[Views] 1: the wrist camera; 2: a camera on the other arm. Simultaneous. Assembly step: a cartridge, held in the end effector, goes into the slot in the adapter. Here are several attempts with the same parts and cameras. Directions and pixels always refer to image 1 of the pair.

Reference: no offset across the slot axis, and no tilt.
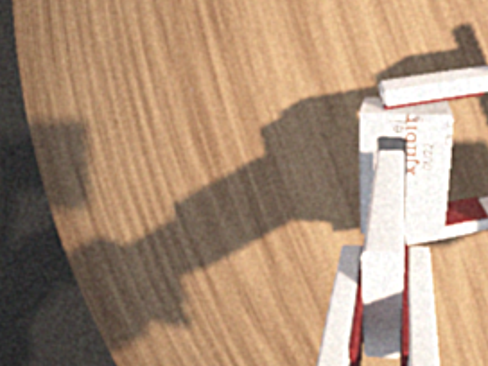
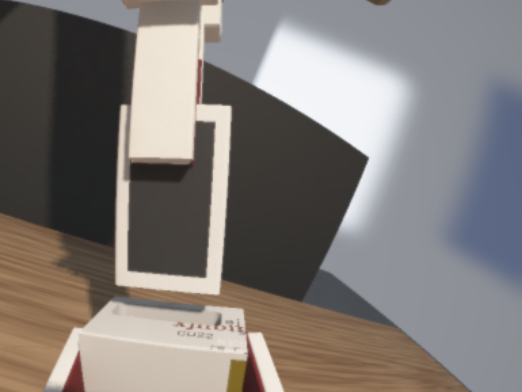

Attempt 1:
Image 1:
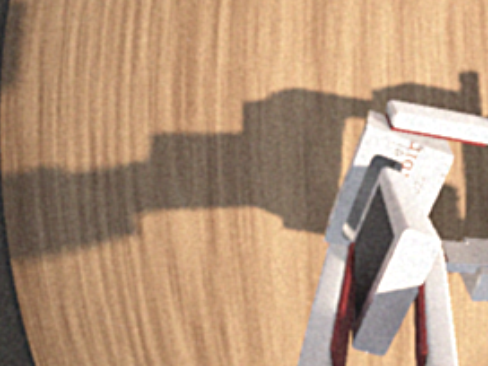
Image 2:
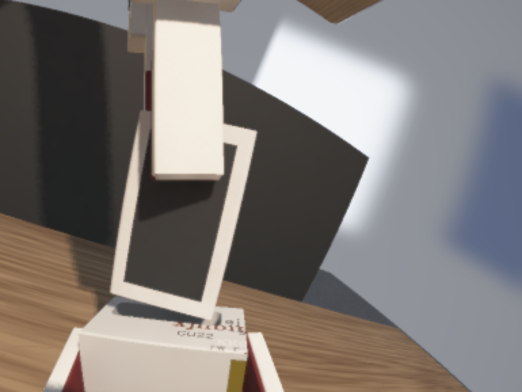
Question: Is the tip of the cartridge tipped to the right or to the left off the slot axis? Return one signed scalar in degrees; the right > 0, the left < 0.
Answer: -4.8
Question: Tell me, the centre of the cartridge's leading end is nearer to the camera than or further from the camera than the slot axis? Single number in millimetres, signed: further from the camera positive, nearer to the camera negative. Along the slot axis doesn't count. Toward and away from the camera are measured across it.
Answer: 2
